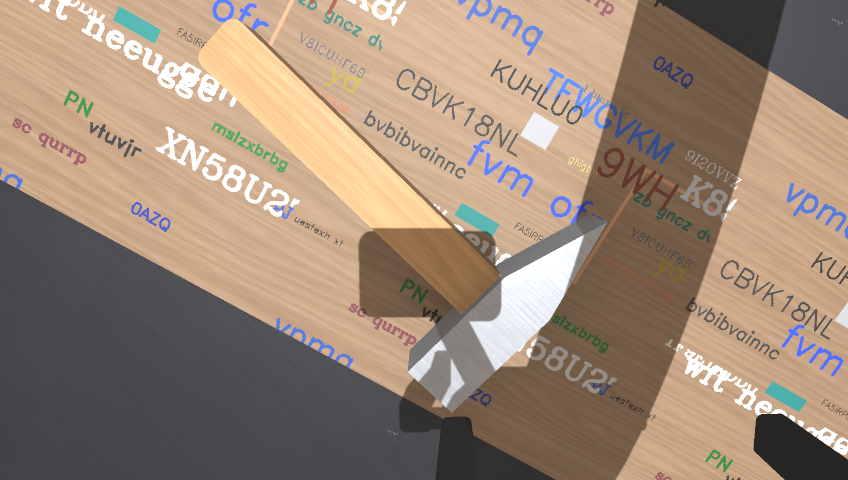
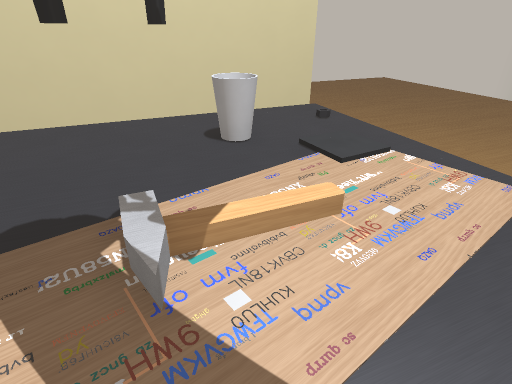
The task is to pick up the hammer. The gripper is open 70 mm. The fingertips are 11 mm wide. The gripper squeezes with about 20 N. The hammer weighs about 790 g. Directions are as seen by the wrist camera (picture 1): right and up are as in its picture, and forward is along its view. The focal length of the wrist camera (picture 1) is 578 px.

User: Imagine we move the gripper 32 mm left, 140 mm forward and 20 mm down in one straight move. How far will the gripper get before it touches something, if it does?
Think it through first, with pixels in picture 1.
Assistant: Path of the gripper's tip: (612, 435) to (454, 380)
Height above the table: 172 mm to 38 mm
Nothing is in the way.
Answer: All the way

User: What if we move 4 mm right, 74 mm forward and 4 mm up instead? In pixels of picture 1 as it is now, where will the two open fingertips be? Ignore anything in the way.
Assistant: (466, 359) and (653, 357)

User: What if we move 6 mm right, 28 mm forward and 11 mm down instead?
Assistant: (483, 443) and (721, 441)

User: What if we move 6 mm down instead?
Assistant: (471, 461) and (754, 458)

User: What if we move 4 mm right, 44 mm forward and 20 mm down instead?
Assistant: (472, 450) and (688, 448)

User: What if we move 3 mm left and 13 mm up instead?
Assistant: (460, 386) and (743, 383)

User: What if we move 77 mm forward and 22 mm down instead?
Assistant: (454, 426) and (638, 424)

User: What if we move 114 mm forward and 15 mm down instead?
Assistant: (450, 382) and (608, 381)
